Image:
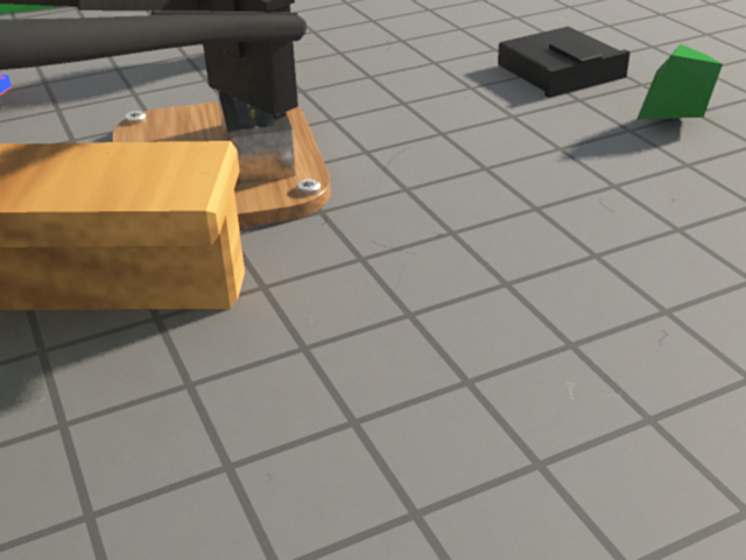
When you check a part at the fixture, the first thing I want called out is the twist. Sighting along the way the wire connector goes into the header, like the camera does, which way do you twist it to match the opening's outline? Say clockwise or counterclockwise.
clockwise
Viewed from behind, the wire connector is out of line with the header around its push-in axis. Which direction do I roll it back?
Clockwise
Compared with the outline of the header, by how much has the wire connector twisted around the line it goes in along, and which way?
Anticlockwise, 32°.
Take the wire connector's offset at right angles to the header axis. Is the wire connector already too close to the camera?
No
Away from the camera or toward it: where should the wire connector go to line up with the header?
Toward it
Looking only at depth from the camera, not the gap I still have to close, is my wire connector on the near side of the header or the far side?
It's on the far side.
